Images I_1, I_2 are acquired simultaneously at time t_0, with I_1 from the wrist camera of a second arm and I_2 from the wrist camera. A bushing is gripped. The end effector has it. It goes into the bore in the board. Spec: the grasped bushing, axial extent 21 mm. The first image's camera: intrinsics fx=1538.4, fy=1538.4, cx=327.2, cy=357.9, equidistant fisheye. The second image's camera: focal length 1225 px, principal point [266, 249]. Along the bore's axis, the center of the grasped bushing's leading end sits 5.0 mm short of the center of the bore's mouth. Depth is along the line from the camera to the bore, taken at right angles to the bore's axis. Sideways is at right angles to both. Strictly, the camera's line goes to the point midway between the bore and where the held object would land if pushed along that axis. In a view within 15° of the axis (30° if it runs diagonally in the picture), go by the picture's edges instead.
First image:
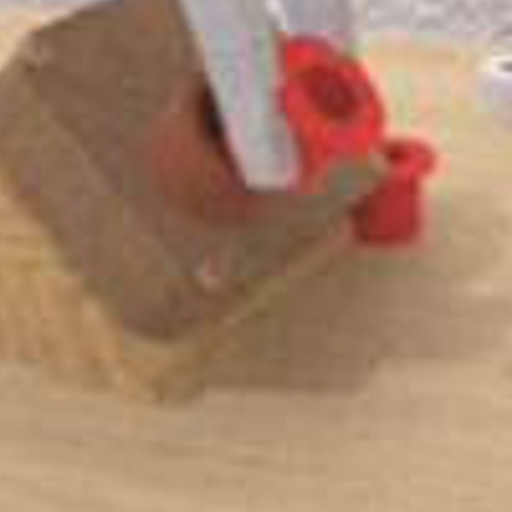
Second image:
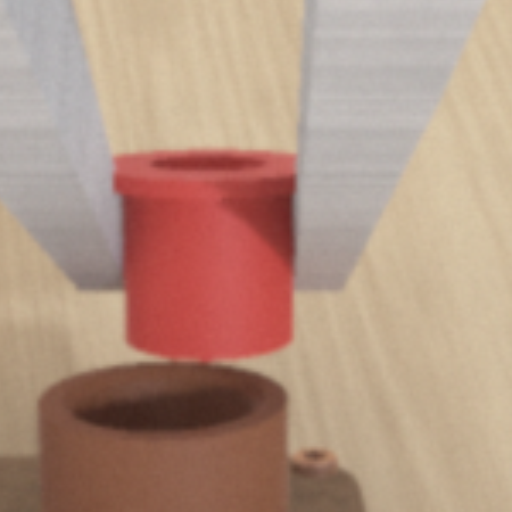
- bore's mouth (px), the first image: [244, 126]
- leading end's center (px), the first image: [268, 150]
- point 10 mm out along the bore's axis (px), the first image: [272, 98]
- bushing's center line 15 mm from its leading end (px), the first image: [311, 108]
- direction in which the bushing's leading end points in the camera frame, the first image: [-0.58, 0.44, 0.68]
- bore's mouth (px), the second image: [163, 397]
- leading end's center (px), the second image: [209, 336]
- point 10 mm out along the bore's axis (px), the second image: [162, 312]
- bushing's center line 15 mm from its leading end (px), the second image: [208, 212]
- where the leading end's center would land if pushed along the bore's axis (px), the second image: [210, 376]
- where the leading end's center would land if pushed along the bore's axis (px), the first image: [254, 163]
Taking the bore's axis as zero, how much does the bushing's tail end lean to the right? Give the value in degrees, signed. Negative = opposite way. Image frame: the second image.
0.0
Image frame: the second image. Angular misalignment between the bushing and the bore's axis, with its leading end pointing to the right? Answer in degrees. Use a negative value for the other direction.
0.0
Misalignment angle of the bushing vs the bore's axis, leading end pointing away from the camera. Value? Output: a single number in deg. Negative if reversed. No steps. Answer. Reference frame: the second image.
0.0
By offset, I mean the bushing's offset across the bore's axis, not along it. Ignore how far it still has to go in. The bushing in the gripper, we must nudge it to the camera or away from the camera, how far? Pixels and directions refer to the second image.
To the camera, 7.3 mm.
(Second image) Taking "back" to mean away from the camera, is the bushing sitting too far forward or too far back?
too far back
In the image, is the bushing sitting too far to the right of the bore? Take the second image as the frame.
Yes
